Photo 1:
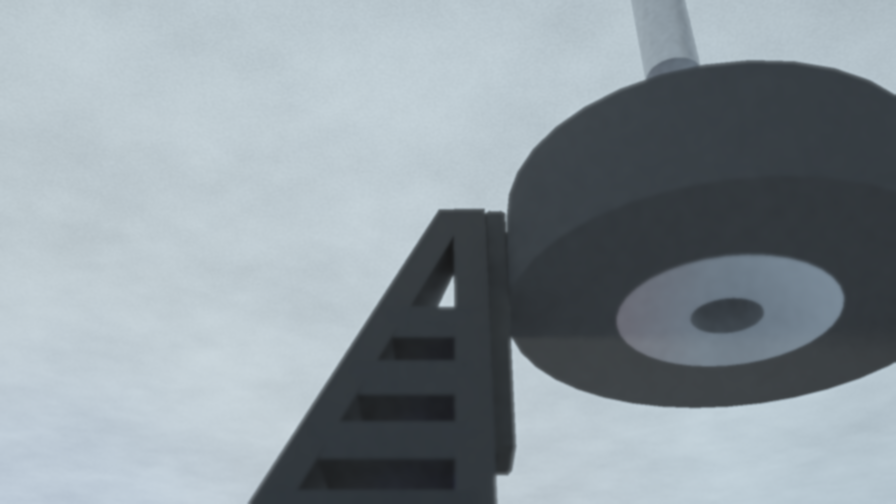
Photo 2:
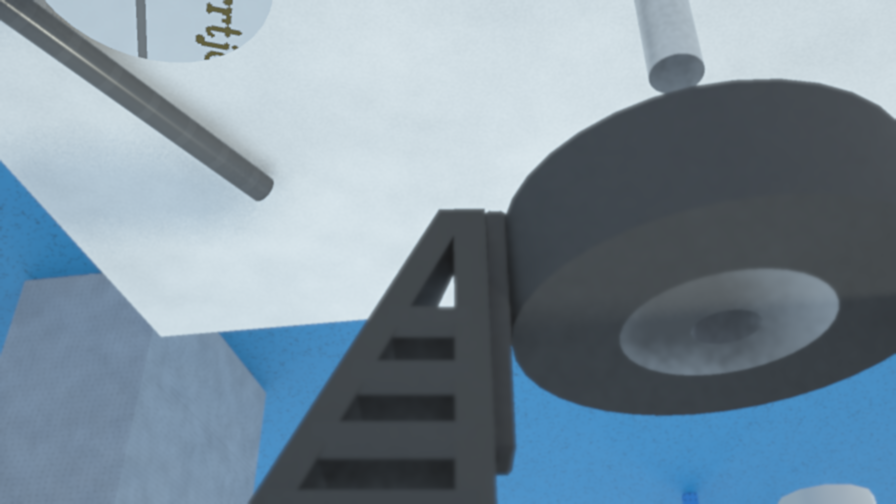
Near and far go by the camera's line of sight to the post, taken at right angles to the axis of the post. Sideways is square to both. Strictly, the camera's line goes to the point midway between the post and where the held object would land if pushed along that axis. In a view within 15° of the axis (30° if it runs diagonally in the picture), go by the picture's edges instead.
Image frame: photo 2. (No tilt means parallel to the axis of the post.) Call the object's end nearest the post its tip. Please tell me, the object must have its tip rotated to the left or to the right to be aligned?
To the right.

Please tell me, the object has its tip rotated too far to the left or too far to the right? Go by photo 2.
Too far to the left.

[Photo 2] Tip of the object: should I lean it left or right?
Right.

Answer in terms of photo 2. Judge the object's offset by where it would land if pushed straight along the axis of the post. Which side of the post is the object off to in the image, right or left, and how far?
Left, 1 mm

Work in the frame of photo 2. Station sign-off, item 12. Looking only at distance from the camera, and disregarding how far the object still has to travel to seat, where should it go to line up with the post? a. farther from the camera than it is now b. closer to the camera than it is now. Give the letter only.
b

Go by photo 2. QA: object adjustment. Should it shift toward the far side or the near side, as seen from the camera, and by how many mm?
Near side, 1 mm
